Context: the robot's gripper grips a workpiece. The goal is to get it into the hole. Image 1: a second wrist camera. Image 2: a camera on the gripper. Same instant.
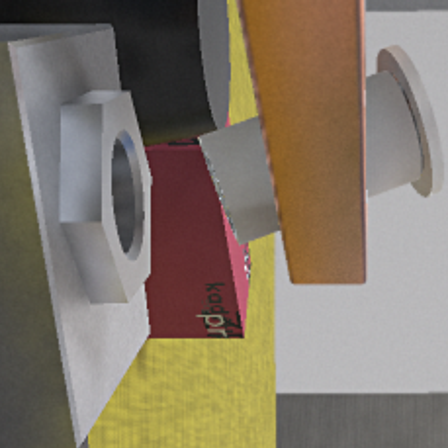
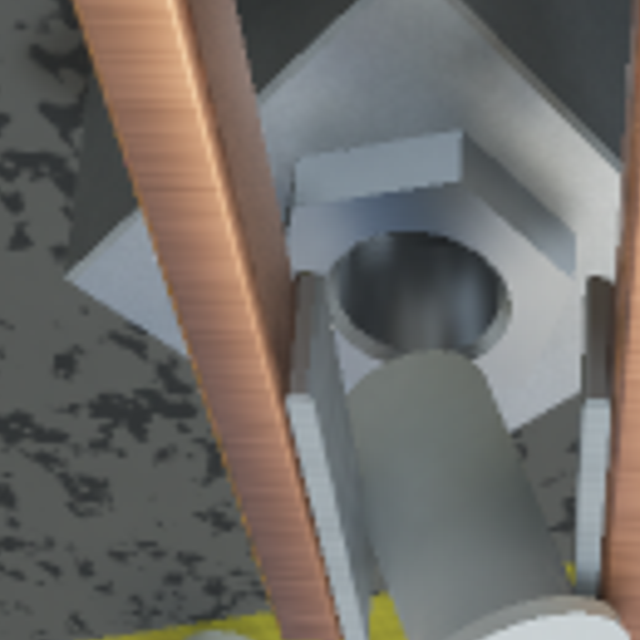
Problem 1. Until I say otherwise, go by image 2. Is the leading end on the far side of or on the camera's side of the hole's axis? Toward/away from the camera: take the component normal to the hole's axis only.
camera's side
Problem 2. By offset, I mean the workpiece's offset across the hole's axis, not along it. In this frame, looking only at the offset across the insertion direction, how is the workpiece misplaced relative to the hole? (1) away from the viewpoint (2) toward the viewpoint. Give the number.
2
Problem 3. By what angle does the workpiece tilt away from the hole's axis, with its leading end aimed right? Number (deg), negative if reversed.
-21.6
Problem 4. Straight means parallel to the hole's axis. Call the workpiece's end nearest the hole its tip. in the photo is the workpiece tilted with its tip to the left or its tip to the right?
left
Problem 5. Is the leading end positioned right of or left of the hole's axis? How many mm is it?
left, 0.1 mm
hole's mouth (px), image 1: (128, 196)
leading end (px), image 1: (219, 192)
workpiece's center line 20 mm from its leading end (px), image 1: (335, 150)
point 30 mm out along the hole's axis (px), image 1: (314, 195)
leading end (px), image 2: (410, 414)
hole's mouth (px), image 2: (418, 304)
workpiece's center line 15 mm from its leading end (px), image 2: (457, 531)
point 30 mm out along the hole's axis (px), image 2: (403, 547)
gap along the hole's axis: 14.9 mm
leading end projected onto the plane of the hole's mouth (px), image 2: (417, 296)
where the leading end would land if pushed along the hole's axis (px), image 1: (127, 192)
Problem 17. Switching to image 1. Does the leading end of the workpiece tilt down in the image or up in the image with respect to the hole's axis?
down
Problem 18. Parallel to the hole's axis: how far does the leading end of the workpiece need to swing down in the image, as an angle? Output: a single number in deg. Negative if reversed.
-18.7
